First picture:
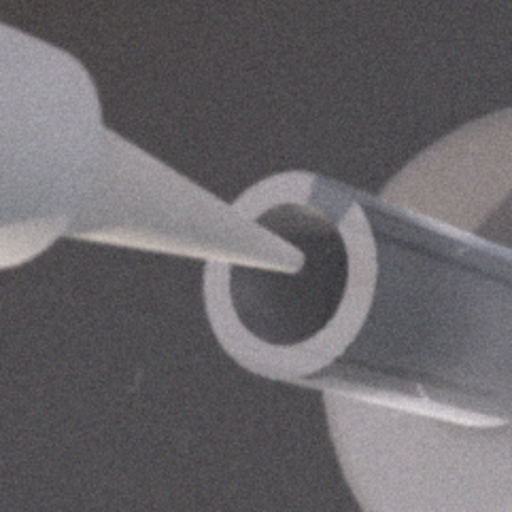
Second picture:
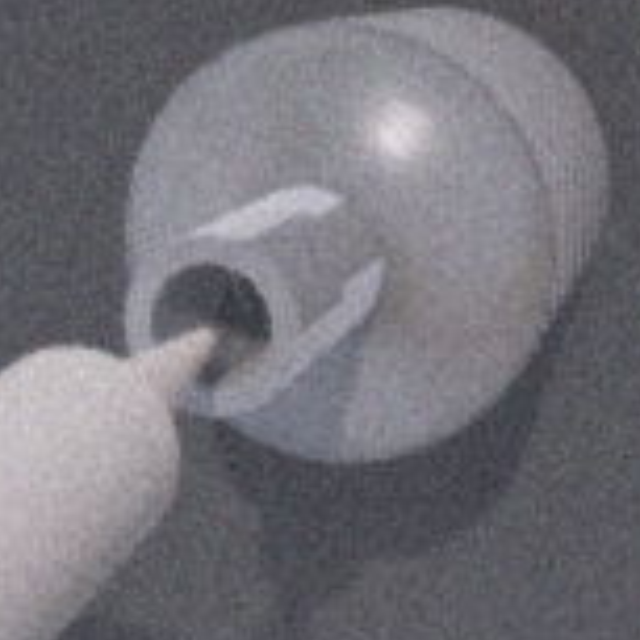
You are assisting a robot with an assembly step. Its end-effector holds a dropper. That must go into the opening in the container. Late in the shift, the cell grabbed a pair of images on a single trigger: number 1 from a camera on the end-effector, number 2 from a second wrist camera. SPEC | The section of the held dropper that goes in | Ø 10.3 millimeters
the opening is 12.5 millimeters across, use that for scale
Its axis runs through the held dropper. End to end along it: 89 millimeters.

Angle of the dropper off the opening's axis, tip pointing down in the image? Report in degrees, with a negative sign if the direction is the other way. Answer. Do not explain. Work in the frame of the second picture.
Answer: -1.8
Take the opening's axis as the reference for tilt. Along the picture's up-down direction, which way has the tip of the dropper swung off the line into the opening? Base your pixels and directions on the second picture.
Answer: Upward
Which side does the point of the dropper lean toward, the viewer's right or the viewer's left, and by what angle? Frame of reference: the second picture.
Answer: The viewer's left, 2.2°
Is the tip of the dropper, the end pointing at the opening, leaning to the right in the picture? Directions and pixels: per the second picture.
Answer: No
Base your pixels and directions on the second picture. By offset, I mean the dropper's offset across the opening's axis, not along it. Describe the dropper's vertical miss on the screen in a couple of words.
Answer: Too far down
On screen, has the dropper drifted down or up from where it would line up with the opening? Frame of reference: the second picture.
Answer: Down
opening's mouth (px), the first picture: (287, 273)
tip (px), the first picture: (294, 260)
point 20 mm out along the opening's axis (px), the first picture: (144, 228)
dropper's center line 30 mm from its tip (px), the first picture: (64, 173)
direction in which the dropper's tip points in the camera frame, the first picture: [0.66, 0.35, 0.66]
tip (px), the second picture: (205, 339)
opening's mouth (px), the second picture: (210, 326)
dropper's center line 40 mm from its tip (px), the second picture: (56, 469)
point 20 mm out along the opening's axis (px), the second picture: (137, 374)
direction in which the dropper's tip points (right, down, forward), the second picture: [0.27, -0.35, 0.90]
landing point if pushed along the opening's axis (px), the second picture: (205, 338)
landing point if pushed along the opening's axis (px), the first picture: (295, 261)
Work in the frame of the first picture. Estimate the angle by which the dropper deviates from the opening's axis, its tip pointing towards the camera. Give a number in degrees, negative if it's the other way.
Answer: 2.1
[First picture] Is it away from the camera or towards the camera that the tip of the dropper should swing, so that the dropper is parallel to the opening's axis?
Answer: away
